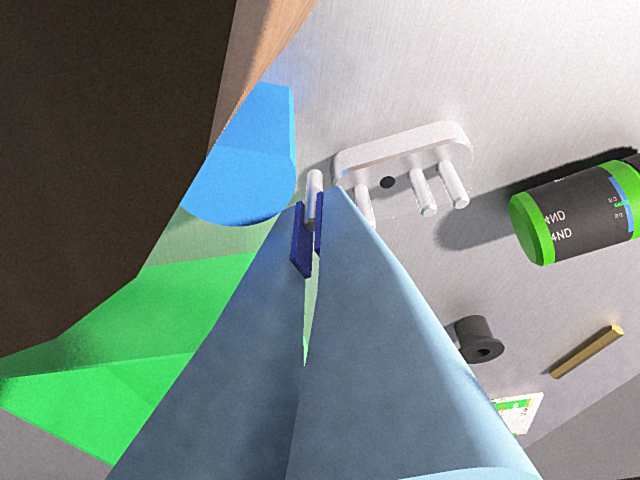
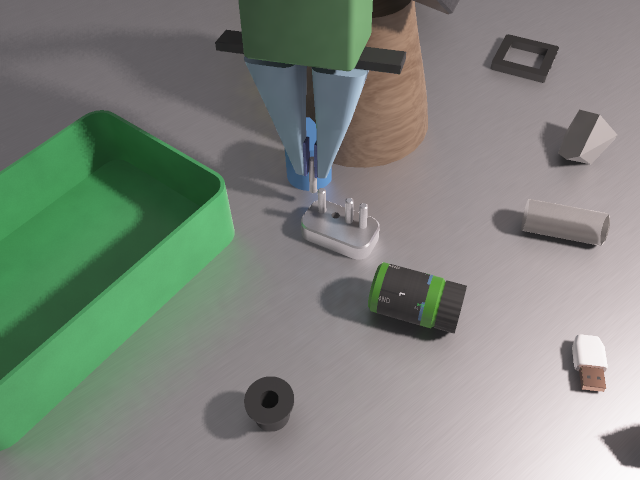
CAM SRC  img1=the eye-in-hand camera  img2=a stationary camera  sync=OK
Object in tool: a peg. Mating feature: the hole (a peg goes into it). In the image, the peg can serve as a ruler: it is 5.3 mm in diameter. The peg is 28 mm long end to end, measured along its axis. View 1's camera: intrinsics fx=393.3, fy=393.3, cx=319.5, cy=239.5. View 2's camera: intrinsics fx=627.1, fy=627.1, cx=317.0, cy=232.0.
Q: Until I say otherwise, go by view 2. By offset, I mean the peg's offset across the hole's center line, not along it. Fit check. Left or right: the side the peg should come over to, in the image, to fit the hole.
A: Right
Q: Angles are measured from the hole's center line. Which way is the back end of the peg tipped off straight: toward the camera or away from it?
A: The back end is tipped away from the camera.
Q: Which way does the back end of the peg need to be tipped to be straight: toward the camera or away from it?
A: The back end needs to be tipped toward the camera.
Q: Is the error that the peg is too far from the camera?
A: Yes
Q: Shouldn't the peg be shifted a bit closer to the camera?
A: Yes
